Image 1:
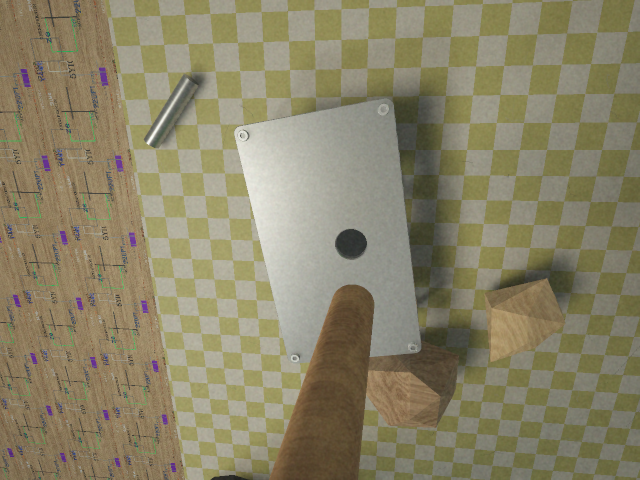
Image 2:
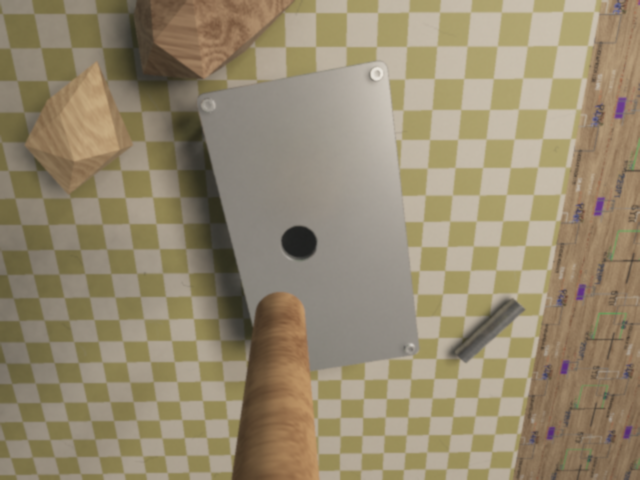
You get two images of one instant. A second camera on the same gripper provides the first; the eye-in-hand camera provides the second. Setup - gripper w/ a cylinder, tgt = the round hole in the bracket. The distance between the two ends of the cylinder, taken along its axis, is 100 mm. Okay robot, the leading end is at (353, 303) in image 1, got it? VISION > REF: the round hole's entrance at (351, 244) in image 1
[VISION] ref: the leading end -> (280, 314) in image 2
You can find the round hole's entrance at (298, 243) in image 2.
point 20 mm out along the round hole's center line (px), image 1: (349, 256)
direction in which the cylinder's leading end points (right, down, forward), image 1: [0.16, -0.29, 0.94]
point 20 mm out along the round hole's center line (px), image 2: (297, 257)
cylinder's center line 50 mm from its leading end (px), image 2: (277, 423)
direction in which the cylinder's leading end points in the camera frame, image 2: [-0.07, -0.32, 0.94]
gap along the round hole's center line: 74.3 mm
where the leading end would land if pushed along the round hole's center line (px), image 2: (290, 243)
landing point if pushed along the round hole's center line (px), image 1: (358, 244)
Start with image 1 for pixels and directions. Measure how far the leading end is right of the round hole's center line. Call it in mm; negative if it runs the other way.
3.9
